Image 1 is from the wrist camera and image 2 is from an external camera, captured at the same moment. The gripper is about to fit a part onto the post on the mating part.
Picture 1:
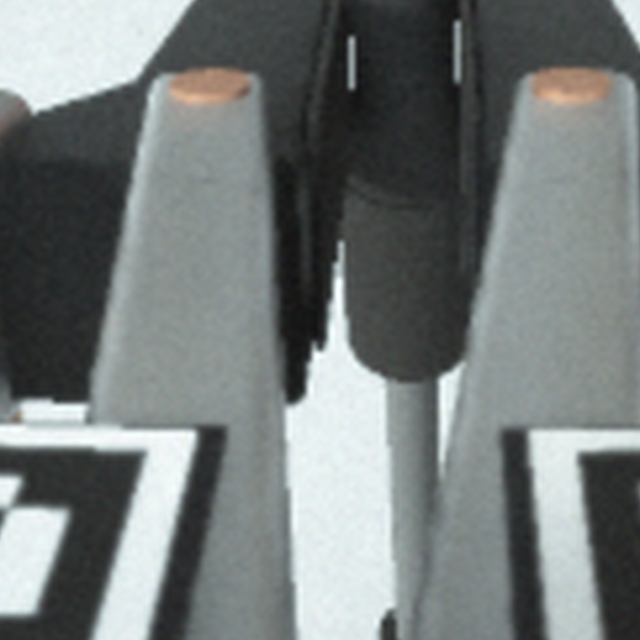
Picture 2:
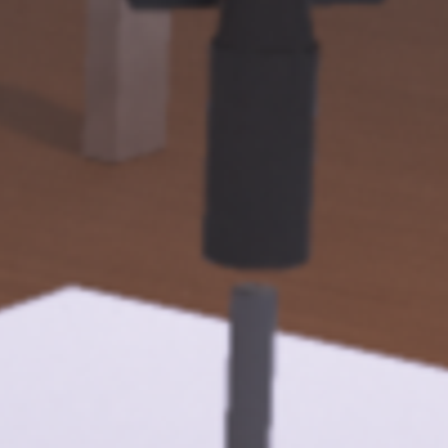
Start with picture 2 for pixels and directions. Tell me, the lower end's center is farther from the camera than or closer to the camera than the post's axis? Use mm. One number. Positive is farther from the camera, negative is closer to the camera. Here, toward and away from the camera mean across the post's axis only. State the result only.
0
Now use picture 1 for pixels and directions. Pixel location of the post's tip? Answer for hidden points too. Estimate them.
[411, 355]
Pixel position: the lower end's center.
[410, 332]
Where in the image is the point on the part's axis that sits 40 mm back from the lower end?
[403, 11]
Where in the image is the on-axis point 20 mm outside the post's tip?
[408, 215]
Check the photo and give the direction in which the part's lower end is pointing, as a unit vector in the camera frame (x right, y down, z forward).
[0.01, 0.73, 0.68]
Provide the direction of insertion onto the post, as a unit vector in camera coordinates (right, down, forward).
[0.01, 0.73, 0.68]
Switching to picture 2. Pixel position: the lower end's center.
[255, 258]
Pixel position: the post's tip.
[254, 289]
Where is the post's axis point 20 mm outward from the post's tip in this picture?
[261, 110]
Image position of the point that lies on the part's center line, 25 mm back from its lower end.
[265, 32]
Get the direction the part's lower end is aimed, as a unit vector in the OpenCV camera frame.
[-0.03, 0.97, 0.24]
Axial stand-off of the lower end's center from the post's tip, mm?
4 mm
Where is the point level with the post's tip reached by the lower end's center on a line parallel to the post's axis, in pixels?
[254, 289]
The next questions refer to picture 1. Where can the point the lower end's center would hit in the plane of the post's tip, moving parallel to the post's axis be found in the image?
[411, 355]
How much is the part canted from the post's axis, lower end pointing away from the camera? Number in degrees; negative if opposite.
0
